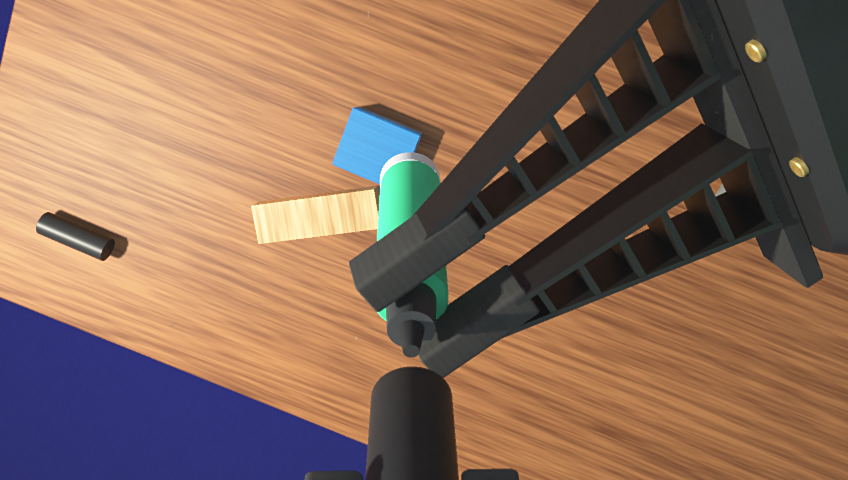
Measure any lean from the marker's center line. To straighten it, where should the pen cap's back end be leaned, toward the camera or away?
It should be leaned away from the camera.
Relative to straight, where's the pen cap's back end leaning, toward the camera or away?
It's leaning toward the camera.
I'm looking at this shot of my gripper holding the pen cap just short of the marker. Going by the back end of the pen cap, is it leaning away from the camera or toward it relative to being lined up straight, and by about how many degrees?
Toward the camera, 5.3°
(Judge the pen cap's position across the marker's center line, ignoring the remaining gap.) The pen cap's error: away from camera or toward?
Toward the camera.
